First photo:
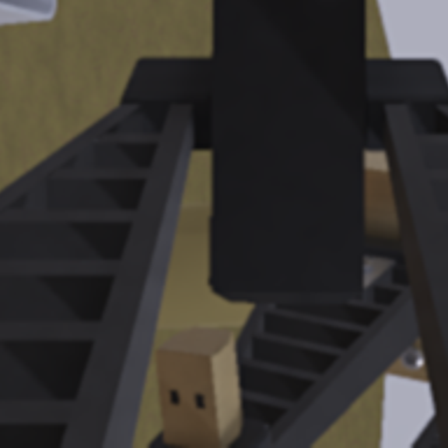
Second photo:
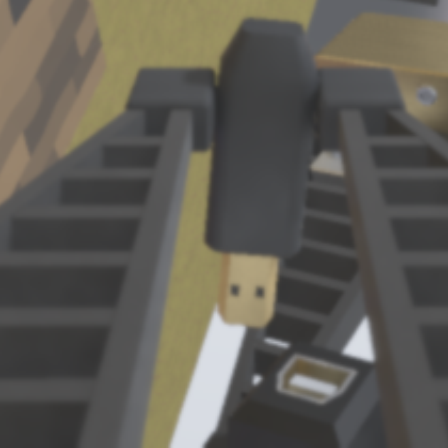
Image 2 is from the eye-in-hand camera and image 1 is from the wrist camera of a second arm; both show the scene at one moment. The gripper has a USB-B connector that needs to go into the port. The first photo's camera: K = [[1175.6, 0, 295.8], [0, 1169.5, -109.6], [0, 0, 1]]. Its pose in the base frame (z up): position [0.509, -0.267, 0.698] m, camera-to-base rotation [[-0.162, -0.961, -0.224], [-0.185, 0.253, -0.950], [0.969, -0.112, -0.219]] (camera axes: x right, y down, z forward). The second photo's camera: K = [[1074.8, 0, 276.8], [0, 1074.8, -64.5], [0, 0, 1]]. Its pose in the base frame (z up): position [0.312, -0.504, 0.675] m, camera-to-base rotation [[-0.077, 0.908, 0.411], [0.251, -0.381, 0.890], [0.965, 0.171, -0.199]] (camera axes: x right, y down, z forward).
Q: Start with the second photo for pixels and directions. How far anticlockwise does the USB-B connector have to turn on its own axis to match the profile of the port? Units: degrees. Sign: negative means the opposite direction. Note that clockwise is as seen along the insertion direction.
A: -26.5
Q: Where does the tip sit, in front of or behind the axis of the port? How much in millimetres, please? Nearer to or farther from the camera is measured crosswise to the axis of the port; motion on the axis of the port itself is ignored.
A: Behind, 4 mm
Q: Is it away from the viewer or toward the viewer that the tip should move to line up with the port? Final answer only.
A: Toward
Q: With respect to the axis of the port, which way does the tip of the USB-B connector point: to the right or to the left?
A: Left
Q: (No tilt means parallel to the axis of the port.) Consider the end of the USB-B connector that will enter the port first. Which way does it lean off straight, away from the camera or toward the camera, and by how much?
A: Away from the camera, 2.8°
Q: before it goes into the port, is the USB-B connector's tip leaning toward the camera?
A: no
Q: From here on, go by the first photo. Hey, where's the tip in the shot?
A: [198, 339]
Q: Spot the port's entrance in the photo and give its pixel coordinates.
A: [285, 277]
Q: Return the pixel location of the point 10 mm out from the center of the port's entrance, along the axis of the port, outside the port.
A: [284, 357]
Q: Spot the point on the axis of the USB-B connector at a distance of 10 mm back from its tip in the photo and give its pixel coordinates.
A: [206, 419]
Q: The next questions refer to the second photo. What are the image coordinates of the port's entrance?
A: [312, 379]
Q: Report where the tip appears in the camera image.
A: [244, 312]
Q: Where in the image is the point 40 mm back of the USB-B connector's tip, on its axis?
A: [270, 51]
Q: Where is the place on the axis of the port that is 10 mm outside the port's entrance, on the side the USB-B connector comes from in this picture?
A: [313, 315]
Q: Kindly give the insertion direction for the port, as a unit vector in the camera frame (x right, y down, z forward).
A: [0.00, 0.98, 0.18]
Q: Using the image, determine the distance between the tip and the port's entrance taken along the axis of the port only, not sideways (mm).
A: 8 mm
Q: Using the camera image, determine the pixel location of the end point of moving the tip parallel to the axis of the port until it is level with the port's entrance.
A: [244, 363]
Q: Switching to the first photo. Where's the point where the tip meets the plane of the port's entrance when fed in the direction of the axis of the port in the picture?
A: [198, 274]
